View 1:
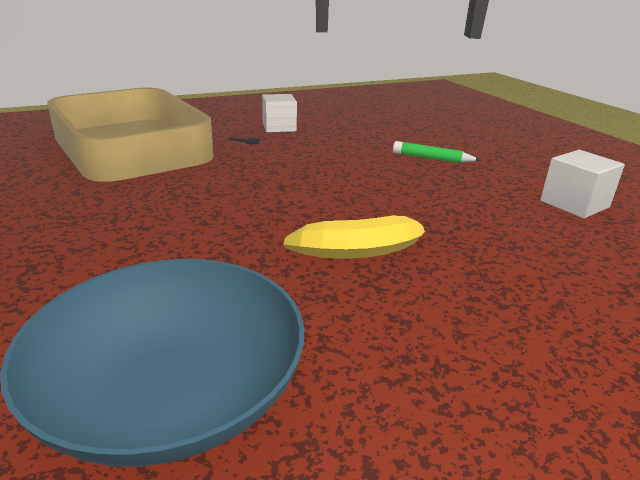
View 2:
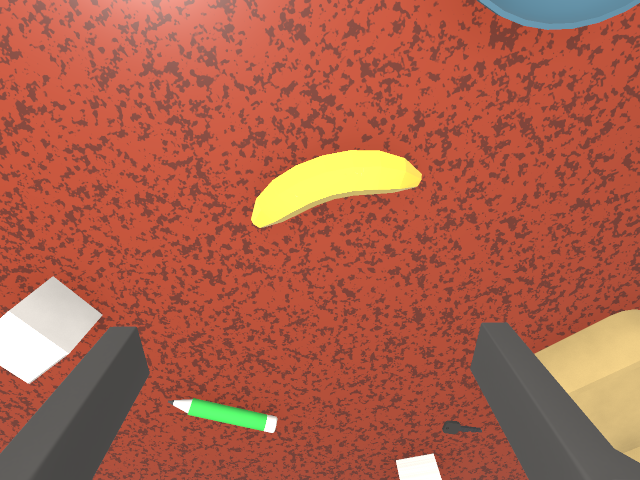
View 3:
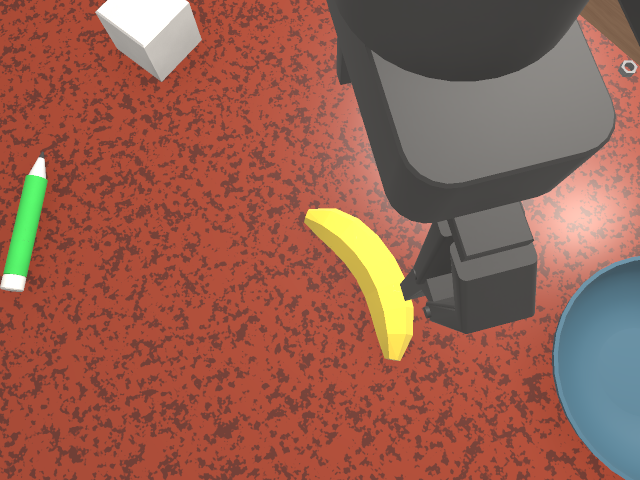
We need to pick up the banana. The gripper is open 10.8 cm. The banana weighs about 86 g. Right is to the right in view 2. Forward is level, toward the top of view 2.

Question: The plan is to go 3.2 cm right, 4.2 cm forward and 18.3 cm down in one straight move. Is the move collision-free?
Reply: Yes.
